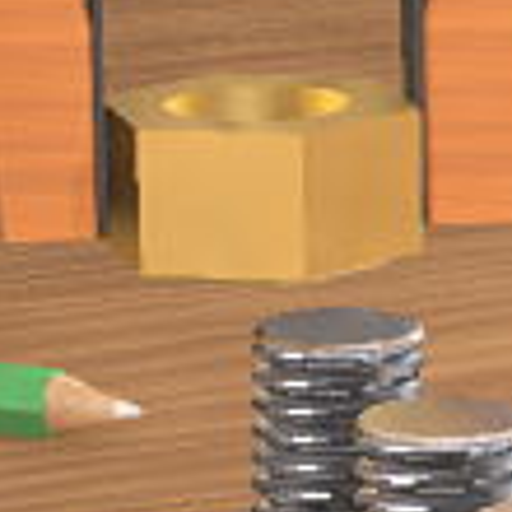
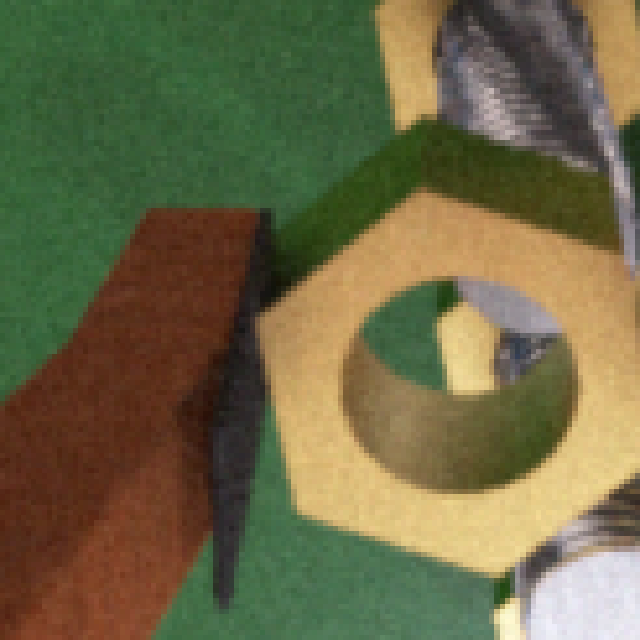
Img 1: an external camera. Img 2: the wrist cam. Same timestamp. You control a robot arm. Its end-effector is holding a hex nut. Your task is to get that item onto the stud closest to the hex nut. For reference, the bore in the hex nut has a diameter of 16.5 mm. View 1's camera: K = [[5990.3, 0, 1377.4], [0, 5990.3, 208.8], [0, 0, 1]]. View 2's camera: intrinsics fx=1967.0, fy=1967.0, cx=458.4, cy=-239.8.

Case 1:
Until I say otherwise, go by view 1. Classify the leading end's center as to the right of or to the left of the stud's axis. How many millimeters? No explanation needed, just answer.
6.9 mm left
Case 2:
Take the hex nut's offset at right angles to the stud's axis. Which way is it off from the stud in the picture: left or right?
Left
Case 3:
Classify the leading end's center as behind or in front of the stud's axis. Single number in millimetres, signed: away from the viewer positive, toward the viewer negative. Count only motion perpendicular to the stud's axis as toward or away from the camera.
-0.5
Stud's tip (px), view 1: (339, 325)
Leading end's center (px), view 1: (262, 249)
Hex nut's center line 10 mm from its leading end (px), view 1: (259, 141)
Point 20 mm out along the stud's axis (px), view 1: (339, 110)
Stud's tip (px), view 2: (544, 250)
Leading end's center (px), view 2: (459, 293)
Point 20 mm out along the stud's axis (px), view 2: (564, 380)
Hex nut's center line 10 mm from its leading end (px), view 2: (459, 360)
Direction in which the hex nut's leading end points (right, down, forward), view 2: [0.00, -0.21, 0.98]
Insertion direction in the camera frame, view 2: [-0.03, -0.21, 0.98]
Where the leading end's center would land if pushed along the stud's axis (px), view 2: (457, 250)
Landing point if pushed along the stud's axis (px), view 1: (262, 327)
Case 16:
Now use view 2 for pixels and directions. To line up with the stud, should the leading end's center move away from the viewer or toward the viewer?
Away
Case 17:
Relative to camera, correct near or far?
Far
